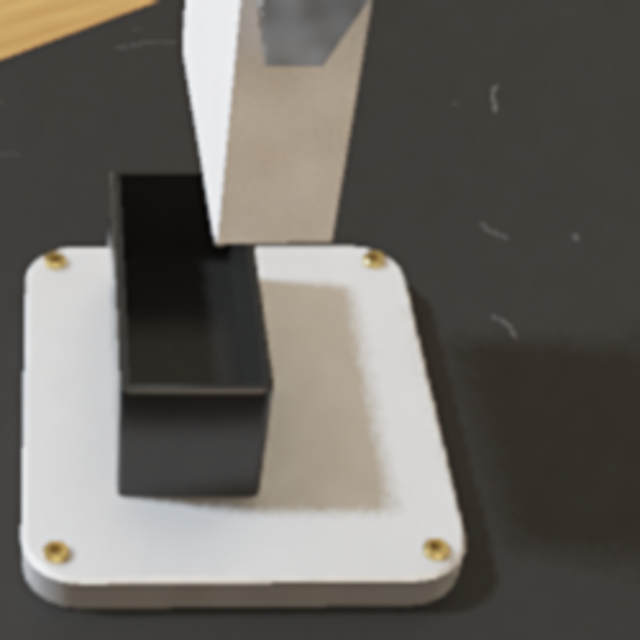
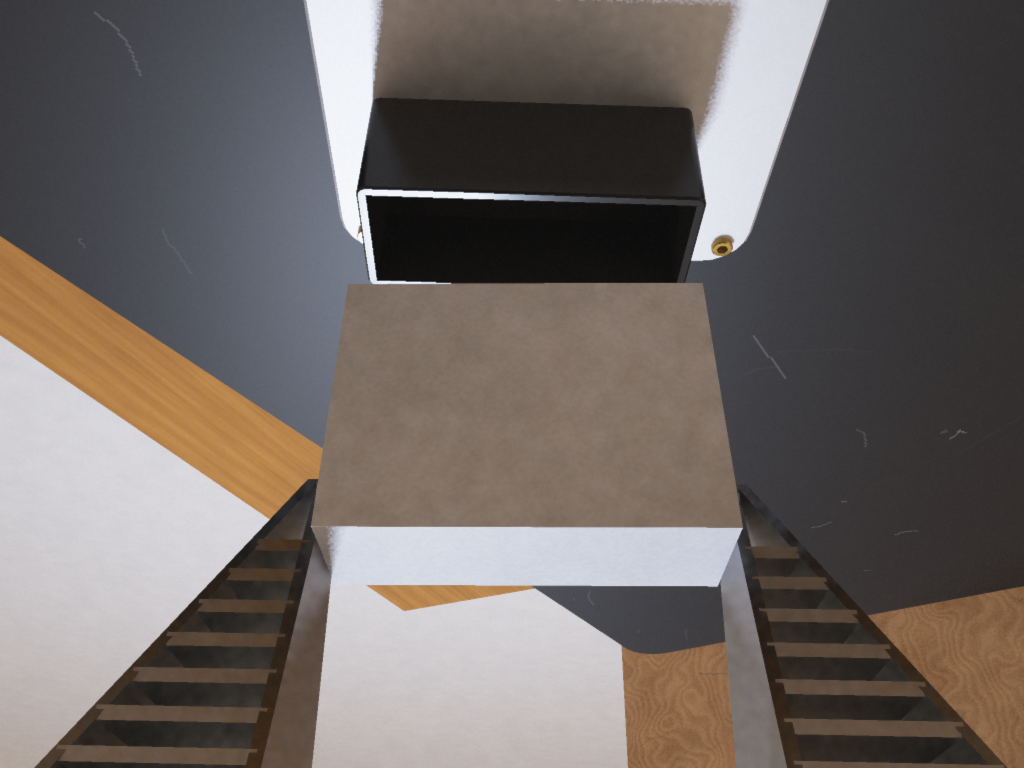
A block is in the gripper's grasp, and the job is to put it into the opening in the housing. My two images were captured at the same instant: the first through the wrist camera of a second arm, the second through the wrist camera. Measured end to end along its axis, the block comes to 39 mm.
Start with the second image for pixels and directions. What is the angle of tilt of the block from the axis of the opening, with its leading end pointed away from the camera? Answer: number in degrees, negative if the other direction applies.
+0.3
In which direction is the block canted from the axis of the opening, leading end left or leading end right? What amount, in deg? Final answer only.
Left, 0.9°
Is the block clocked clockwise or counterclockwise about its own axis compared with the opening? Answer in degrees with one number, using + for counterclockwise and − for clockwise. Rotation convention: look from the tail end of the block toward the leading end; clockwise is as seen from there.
+2.1
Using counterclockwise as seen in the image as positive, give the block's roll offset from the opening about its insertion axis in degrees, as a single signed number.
2.1
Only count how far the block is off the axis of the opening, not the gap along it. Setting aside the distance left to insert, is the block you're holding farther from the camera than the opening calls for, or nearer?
Nearer
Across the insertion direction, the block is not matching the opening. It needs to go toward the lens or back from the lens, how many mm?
Back from the lens, 8.8 mm.
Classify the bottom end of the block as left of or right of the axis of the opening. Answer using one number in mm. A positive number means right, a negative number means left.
-0.5
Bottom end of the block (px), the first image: (252, 139)
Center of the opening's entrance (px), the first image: (186, 271)
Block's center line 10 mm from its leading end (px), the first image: (259, 80)
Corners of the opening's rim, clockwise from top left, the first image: (119, 173), (236, 173), (264, 383), (129, 383)
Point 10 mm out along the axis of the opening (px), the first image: (190, 221)
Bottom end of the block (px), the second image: (524, 320)
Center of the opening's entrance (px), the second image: (528, 245)
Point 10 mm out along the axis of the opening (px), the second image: (527, 288)
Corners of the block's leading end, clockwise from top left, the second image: (348, 283), (702, 282), (685, 354), (364, 355)
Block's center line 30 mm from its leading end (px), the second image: (525, 495)
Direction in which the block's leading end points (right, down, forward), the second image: [0.01, -0.80, 0.60]
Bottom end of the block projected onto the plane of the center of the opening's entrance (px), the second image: (526, 207)
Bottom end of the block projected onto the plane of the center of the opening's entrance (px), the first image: (239, 268)
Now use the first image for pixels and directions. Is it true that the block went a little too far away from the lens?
Yes
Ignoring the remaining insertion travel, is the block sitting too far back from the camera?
Yes.
